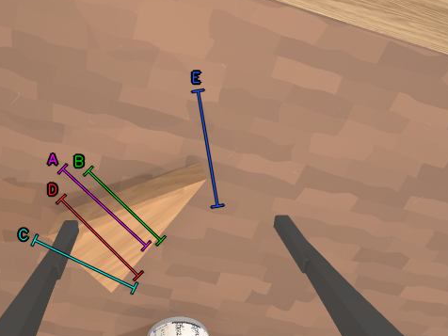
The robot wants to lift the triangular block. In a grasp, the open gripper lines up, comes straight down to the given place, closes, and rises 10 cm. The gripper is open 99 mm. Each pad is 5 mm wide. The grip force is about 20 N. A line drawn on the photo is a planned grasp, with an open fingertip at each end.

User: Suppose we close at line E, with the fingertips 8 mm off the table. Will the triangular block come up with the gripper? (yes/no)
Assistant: no
